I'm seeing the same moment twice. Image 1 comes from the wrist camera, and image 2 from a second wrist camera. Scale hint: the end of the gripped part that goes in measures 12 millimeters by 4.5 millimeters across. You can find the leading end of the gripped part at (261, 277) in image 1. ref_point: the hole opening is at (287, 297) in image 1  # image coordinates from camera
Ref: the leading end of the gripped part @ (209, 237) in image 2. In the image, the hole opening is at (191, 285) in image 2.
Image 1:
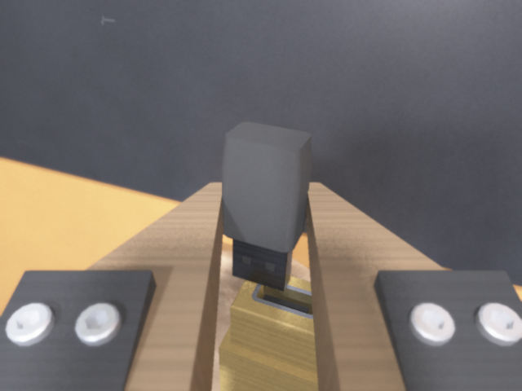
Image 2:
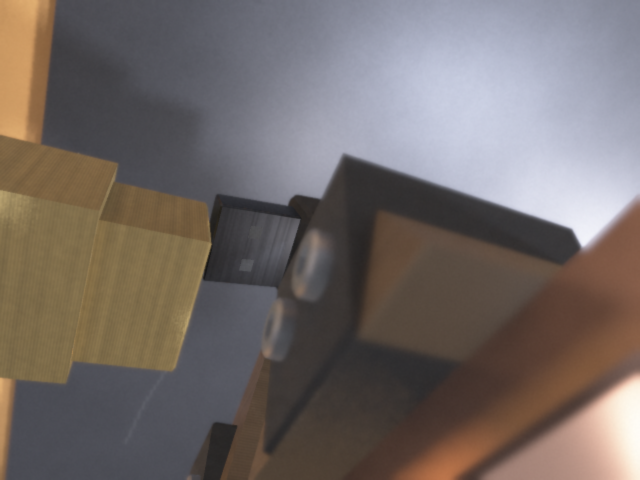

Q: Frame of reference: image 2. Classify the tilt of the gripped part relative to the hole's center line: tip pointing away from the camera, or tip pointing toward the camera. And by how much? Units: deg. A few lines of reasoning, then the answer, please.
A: Tip at (209, 237)
10 mm back along its center line: (274, 245)
If it were straight, that would be at (275, 250)
The difference has a component of 1.4 px away from the camera
At about 1.86 px/mm, that's 1.4 / 1.86 = 0.8 mm
Its back end leans asin(0.8 / 10) = 5° that way, so its tip points toward the camera
=> 5° toward

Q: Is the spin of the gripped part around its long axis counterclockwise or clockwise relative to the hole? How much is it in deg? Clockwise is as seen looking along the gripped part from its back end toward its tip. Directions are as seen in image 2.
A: 1° clockwise

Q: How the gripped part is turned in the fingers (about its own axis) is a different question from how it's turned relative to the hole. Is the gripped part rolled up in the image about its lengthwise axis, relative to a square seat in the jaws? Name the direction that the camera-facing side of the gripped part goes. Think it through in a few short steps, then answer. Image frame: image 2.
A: Across its tip, its midline runs from (200, 273) to (218, 198)
Square in the fingers, that would run from (199, 264) to (220, 207)
So it's rolled about 21° up in the image
=> yes

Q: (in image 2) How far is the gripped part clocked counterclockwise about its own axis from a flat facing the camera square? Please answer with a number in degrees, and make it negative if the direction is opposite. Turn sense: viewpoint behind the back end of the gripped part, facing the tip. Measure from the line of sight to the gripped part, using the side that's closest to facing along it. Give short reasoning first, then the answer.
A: Across its tip, its midline runs from (200, 273) to (218, 198)
Square to the camera, that would run from (203, 279) to (214, 195)
So it's rolled about 24° counterclockwise
=> 24

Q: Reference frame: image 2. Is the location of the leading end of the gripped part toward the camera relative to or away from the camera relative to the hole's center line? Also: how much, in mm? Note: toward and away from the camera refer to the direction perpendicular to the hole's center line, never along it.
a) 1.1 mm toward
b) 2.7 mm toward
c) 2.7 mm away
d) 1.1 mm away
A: a

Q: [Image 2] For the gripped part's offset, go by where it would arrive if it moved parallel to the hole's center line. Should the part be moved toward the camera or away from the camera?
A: away from the camera

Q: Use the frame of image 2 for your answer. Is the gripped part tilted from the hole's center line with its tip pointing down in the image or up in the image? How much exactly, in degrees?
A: 5° down

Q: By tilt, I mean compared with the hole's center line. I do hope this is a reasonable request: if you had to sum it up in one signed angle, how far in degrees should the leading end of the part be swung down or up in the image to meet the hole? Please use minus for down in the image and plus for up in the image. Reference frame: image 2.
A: +5°

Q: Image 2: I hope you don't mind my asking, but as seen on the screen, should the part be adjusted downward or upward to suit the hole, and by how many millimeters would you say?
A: Downward, 7.1 mm

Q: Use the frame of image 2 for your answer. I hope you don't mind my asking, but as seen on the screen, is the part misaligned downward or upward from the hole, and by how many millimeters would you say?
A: Upward, 7.1 mm

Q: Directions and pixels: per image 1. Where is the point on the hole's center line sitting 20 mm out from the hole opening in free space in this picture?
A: (295, 225)

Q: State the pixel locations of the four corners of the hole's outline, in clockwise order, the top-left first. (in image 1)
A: (263, 281), (318, 298), (312, 315), (255, 297)

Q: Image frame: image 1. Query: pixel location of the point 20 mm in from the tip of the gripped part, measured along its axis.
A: (265, 198)

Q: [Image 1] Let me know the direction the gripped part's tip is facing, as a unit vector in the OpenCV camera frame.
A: [-0.05, 0.86, 0.50]

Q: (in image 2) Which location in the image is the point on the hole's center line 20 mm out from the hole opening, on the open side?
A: (320, 306)

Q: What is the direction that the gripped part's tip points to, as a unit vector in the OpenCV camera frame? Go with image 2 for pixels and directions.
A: [-0.89, -0.13, -0.44]

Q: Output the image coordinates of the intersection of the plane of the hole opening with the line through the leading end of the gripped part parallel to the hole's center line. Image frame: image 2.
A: (203, 236)

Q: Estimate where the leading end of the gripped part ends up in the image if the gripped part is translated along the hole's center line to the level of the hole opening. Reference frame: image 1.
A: (260, 280)
